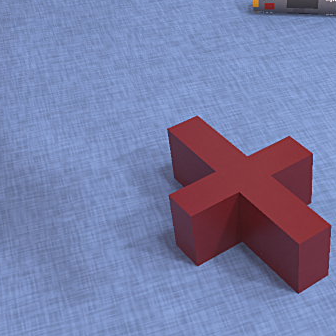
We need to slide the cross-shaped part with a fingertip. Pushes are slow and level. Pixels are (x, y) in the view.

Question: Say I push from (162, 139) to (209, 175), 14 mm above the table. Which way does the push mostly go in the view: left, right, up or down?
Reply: right

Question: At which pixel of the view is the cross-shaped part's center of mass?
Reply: (244, 199)

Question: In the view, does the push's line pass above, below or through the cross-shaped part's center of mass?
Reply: Through it

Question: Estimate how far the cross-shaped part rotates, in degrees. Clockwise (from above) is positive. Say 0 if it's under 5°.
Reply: 0
